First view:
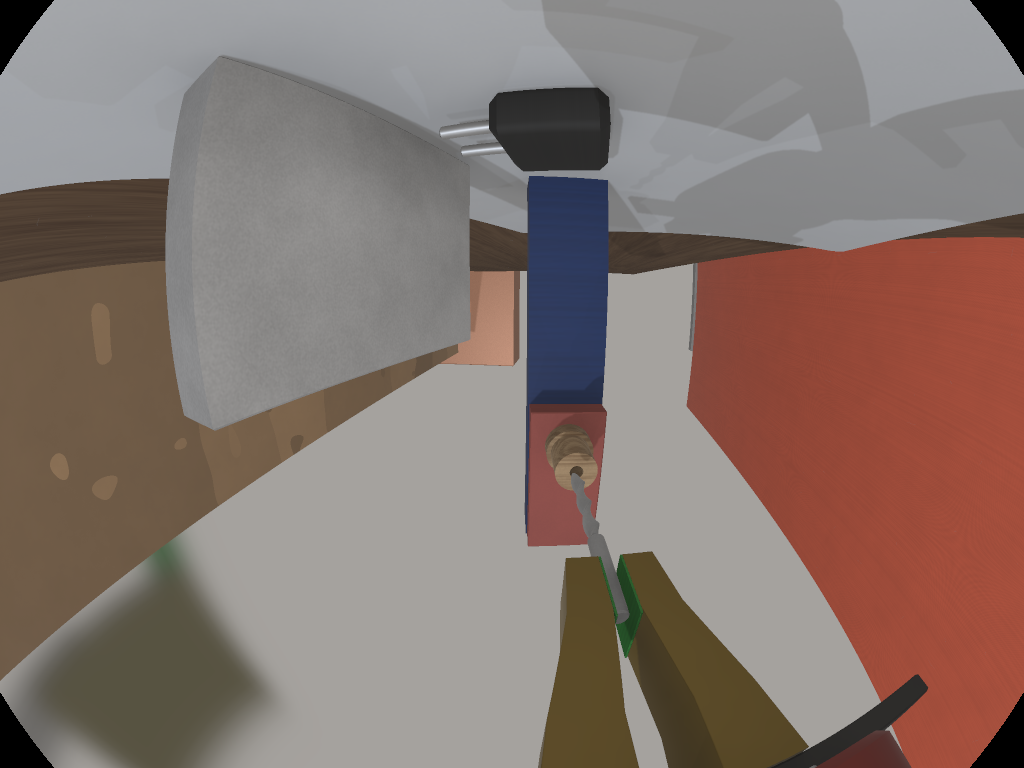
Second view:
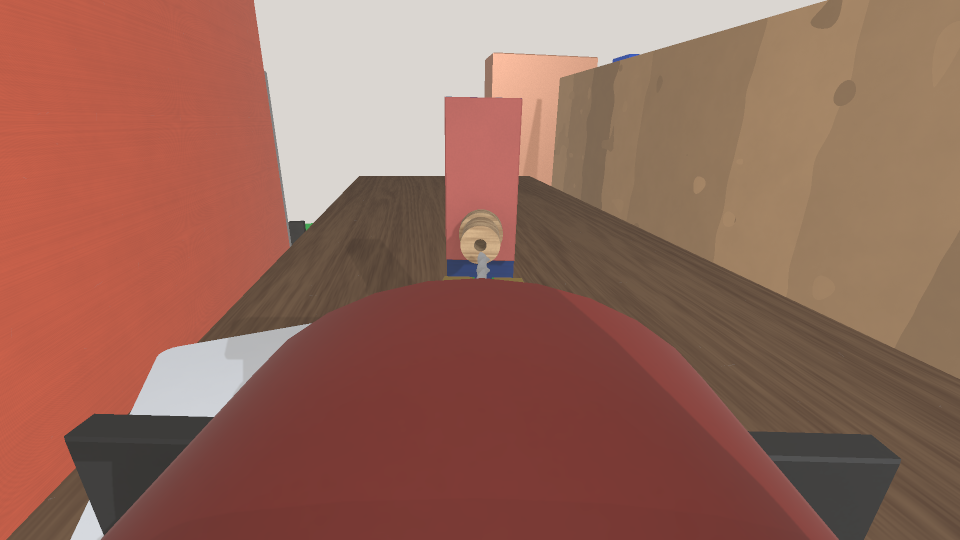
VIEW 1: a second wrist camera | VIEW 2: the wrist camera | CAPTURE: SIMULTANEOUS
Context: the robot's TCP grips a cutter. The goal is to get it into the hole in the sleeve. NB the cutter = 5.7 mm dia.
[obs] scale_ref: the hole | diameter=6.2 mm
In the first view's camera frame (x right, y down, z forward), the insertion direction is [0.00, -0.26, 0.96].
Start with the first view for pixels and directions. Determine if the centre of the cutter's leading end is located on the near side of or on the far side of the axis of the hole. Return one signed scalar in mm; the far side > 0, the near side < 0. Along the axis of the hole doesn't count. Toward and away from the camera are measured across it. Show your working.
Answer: The first view: leading end at (576, 477), hole at (576, 472)
The second view: leading end at (483, 256), hole at (480, 245)
Let g be the gap along the axis, d the offset away from the first view's camera, and s the offset to the right in the first view
s ≈ -0.8 mm
In the first view it looks 2.2 mm out along the axis: 0.51 g + 0.86 d = 2.2
In the second view it looks 5.2 mm out along the axis: 0.28 g - 0.89 d + 0.35 s = 5.2
Solving: g = 9.6 mm, d = -3.1 mm
Answer: -3.1
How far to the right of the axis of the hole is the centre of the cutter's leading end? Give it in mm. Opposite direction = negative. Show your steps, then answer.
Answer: Leading end at (576, 477), hole at (576, 472)
Gap along the axis ≈ 9.5 mm
Pushed straight in, it lands at (573, 467)
Its miss has a component of 1.8 px left
Scale that way ≈ 2.28 px/mm
Offset = 1.8 / 2.28 = 0.8 mm
Answer: -0.8
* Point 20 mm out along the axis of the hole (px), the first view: (584, 496)
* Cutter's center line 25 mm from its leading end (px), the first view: (587, 511)
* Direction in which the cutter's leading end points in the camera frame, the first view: [0.00, -0.26, 0.96]
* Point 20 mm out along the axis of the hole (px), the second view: (479, 258)
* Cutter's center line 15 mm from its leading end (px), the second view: (483, 267)
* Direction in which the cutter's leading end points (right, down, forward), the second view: [0.02, -0.34, 0.94]
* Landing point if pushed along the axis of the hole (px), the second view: (483, 250)
